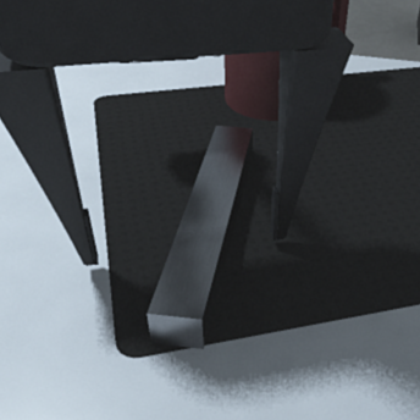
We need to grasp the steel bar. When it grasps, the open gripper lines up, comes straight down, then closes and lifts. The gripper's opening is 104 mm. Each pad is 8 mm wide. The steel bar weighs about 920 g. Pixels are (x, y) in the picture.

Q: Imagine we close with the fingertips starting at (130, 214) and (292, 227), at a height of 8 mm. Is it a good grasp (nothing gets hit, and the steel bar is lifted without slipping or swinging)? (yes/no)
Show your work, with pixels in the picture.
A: Way in: clear.
The fingers overlap it by 15 mm from their tips.
Width at the pads: 27 mm
Once gripped, the pads press on it head-on.
Weight: about 920 g
Center of mass: (211, 216), 1 mm horizontally from the middle of where it's gripped
The pads can hold that.
Answer: yes
